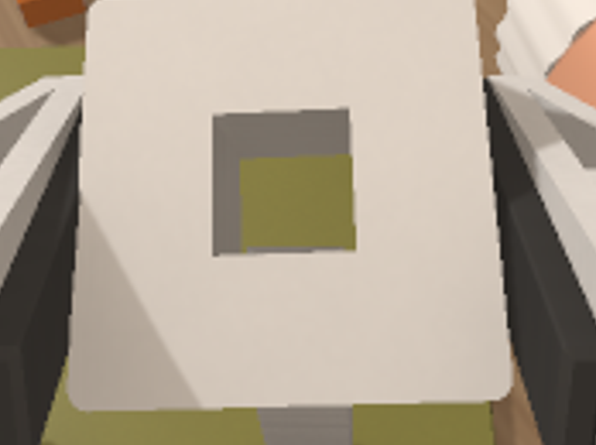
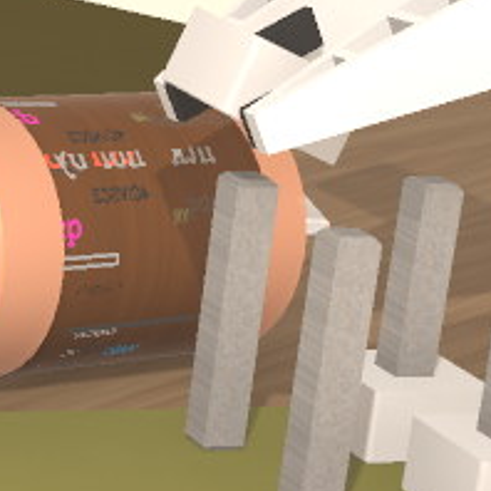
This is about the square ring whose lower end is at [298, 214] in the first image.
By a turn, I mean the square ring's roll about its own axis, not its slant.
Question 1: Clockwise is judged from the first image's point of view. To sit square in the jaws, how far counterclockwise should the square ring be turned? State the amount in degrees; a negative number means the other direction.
-1
